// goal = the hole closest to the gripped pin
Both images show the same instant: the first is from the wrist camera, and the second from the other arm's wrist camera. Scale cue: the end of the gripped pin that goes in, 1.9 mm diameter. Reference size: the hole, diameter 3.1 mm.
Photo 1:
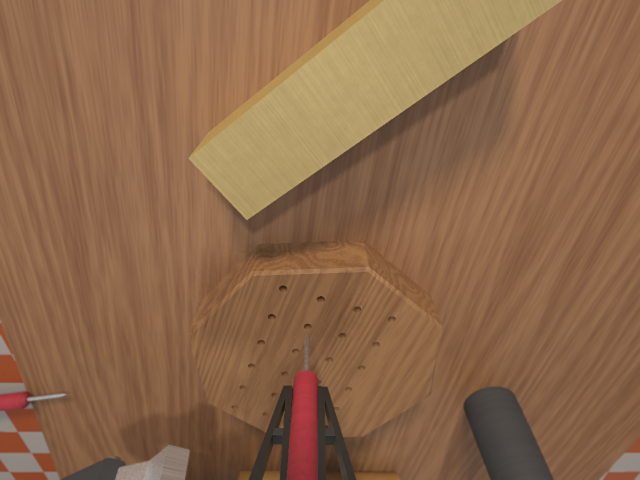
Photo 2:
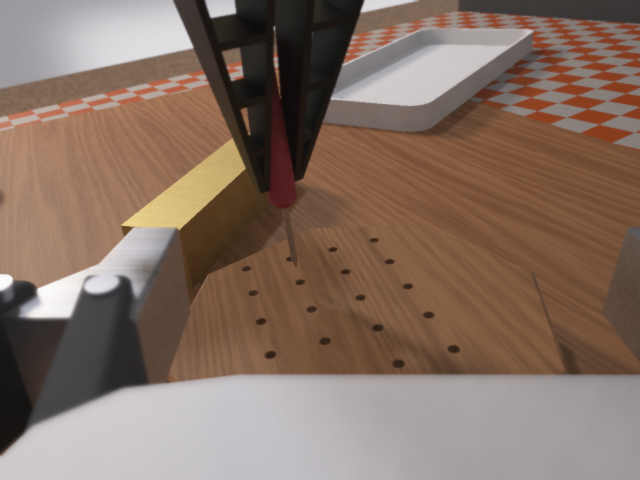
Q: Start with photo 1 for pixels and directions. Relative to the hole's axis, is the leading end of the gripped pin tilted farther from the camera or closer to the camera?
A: farther
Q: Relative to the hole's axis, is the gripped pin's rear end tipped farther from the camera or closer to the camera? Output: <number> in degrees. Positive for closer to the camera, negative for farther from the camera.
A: 4
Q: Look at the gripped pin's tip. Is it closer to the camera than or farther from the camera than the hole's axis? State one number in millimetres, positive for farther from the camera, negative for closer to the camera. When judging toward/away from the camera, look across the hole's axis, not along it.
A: -1.4
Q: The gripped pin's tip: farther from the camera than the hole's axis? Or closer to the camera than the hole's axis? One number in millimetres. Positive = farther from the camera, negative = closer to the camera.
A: -1.4
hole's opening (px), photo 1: (307, 326)
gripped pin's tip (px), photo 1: (307, 332)
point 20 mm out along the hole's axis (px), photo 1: (306, 367)
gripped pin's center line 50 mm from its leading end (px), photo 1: (302, 460)
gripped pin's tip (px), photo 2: (296, 267)
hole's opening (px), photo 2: (300, 282)
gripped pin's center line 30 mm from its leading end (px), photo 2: (278, 174)
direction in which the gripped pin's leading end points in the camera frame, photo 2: [0.14, 0.88, 0.45]
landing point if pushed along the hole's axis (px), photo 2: (297, 280)
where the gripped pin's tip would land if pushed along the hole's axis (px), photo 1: (307, 323)
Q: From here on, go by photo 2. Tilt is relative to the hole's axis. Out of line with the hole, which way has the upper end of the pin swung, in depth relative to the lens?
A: Away from the lens
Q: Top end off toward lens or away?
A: away
